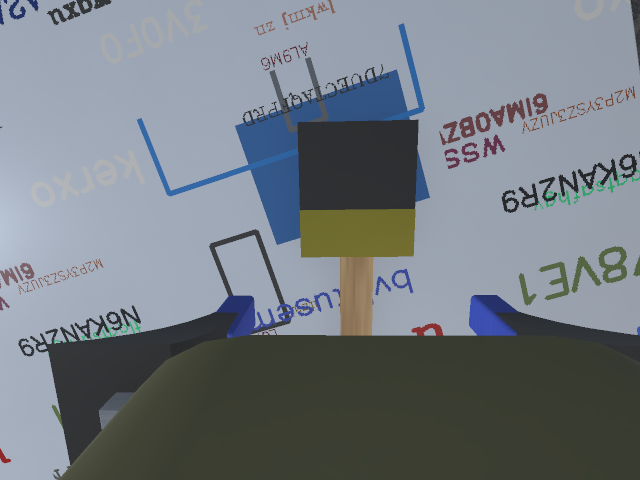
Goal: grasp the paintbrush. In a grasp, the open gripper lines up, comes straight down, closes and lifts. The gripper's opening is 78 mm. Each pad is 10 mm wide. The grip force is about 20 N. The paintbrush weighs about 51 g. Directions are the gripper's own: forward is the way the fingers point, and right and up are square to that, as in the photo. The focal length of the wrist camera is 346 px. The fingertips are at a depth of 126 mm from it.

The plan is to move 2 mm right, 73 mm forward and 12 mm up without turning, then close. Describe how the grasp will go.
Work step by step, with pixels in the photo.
Open fingertips: (285, 238) and (423, 237)
Their height above the table: 5 mm
Way in: clear.
The fingers overlap it by 8 mm from their tips.
Width at the pads: 60 mm
Once gripped, the pads press on it head-on.
Weight: about 51 g
Center of mass: (356, 241), 1 mm horizontally from the middle of where it's gripped
The pads can hold that.
Answer: It's held firmly, and lifts cleanly.
